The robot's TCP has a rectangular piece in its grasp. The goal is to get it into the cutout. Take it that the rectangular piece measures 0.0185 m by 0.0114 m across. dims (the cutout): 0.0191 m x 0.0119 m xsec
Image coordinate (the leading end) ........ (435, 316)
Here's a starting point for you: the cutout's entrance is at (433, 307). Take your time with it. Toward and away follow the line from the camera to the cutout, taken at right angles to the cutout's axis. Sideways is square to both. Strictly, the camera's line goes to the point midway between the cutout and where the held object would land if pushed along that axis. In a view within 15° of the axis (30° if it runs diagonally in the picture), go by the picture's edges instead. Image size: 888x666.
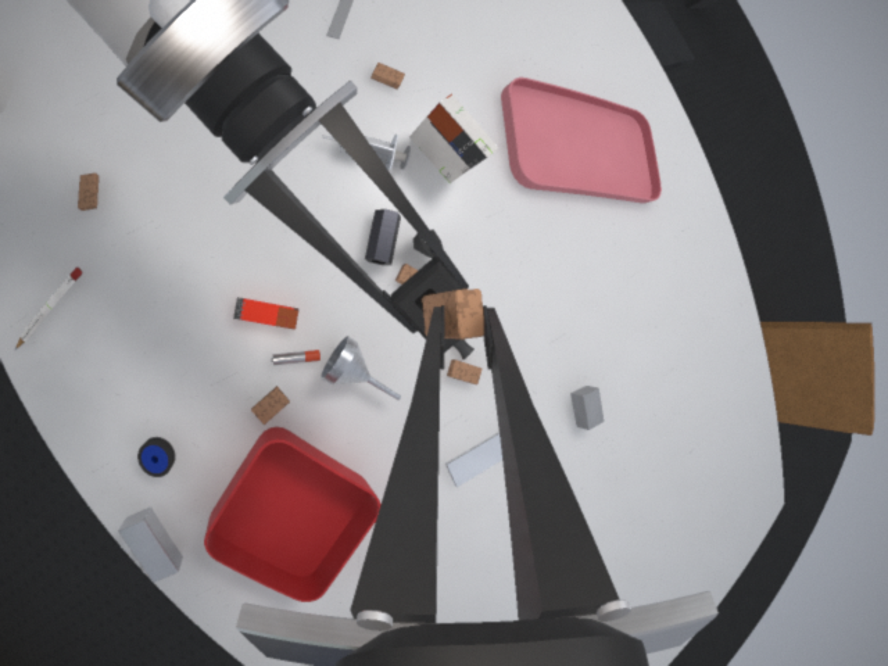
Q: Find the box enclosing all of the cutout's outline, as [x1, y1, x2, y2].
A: [413, 286, 453, 327]
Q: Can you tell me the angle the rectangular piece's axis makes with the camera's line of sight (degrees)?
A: 24 deg
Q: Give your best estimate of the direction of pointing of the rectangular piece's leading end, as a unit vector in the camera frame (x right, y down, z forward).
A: [-0.43, -0.01, 0.90]
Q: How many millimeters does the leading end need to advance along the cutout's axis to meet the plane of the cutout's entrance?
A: Can't tell exactly from this far: roughly 19 to 43 mm. A closer look would help.
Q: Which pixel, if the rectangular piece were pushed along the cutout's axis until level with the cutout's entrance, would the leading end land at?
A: (426, 296)
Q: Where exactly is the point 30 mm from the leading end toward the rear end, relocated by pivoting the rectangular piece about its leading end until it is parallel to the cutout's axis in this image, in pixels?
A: (445, 337)
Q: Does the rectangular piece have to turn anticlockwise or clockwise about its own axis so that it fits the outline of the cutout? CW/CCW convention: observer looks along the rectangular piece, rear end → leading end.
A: anticlockwise
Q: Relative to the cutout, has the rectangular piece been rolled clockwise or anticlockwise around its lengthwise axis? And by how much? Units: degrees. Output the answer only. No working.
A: clockwise, 39 deg
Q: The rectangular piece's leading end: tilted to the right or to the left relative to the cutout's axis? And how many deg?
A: left, 23 deg
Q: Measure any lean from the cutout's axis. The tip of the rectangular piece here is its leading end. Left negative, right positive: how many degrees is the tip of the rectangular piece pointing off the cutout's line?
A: -23°
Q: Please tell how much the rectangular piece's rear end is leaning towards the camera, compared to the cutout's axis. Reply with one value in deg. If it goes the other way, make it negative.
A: +8
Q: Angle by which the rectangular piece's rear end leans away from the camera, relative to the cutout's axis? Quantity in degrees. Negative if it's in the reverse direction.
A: -8
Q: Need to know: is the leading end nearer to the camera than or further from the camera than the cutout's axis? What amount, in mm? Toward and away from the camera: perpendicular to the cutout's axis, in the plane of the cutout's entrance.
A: nearer, 7.1 mm
